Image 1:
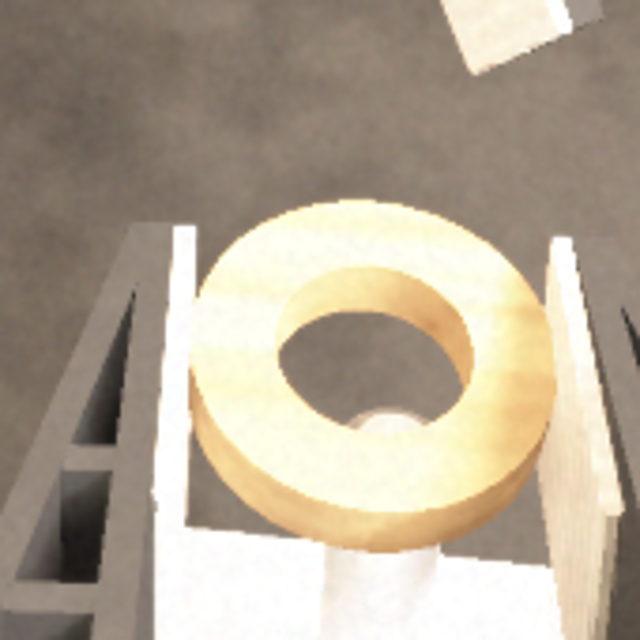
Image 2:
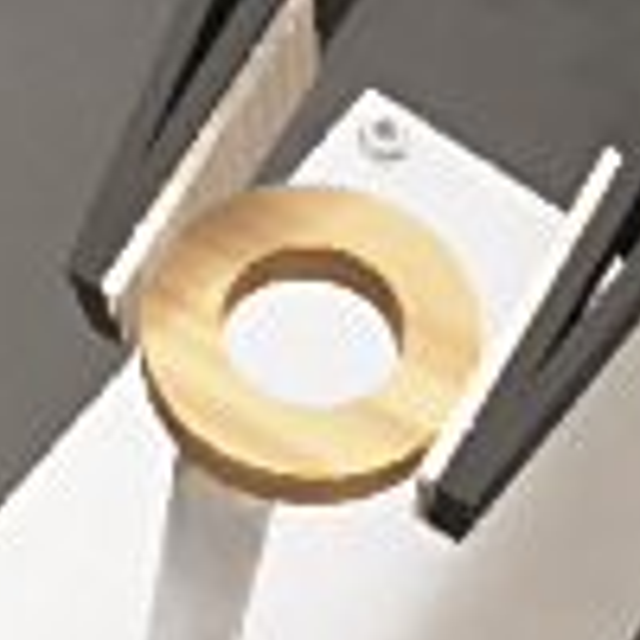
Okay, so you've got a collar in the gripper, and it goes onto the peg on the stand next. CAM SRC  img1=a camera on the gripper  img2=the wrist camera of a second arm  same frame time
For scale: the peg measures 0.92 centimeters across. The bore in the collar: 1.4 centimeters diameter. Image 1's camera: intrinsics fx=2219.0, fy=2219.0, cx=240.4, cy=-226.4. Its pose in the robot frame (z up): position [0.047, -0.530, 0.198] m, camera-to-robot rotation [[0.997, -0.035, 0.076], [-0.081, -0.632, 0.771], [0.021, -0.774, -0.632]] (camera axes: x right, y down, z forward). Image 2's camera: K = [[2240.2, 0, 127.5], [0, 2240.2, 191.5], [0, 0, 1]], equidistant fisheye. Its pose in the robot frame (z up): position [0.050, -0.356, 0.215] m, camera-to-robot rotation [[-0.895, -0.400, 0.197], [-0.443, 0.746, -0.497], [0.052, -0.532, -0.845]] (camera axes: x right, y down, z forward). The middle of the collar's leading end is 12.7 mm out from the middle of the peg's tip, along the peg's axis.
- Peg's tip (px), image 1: (393, 447)
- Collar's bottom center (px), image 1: (366, 391)
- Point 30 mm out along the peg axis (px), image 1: (421, 188)
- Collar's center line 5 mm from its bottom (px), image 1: (374, 348)
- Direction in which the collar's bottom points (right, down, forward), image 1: [-0.08, 0.77, 0.64]
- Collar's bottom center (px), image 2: (307, 357)
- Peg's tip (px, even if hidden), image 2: (233, 450)
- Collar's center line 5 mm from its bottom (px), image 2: (312, 324)
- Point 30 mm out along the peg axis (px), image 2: (273, 264)
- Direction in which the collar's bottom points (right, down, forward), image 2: [-0.01, 0.56, 0.83]
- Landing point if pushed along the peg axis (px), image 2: (288, 430)
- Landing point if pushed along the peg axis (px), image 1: (356, 492)
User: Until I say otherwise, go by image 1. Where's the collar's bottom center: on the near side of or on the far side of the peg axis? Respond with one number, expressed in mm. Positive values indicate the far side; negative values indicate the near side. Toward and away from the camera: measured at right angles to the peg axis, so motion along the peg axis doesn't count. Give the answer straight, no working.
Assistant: -4.3
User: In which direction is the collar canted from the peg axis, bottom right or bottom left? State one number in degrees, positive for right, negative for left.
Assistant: -3
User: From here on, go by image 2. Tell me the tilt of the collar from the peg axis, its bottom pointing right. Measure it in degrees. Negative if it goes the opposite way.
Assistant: +3
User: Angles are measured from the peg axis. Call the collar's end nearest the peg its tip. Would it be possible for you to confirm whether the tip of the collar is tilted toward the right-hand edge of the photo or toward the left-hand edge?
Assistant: It is tilted toward the right-hand edge.
